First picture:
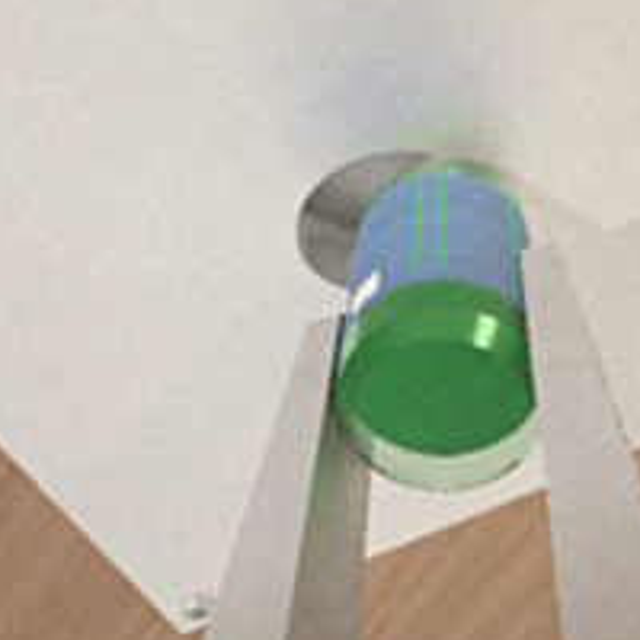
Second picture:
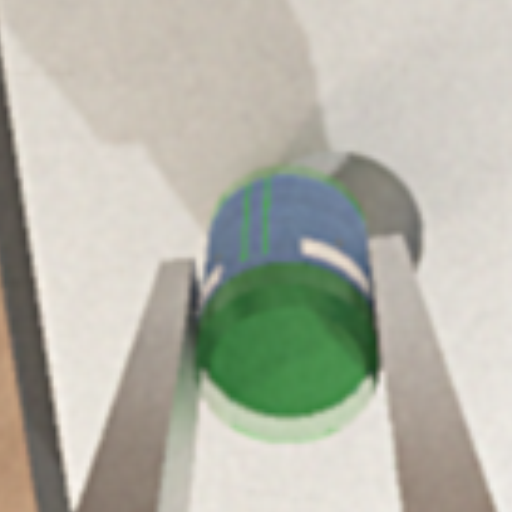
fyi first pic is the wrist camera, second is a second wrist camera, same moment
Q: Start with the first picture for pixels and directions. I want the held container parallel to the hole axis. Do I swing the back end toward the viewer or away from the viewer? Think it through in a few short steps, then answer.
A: Leading end at (444, 230)
30 mm back along its center line: (443, 377)
If it were straight, that would be at (492, 423)
The difference has a component of 47.2 px toward the viewer
At about 6.41 px/mm, that's 47.2 / 6.41 = 7.4 mm
Its back end leans asin(7.4 / 30) = 14° that way, so its leading end points away from the viewer
=> Away

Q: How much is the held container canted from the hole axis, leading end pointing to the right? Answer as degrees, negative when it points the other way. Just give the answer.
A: 8
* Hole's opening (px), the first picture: (388, 225)
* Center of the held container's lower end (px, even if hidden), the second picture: (287, 230)
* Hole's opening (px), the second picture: (337, 237)
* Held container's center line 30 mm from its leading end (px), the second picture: (287, 347)
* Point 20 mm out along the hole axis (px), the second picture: (324, 271)
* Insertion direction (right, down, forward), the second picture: [0.12, -0.18, 0.98]
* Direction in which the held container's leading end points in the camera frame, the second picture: [0.00, -0.43, 0.90]
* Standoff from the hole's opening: 2.6 mm
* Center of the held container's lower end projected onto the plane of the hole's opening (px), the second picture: (289, 226)
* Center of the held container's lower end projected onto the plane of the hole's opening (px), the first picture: (440, 217)
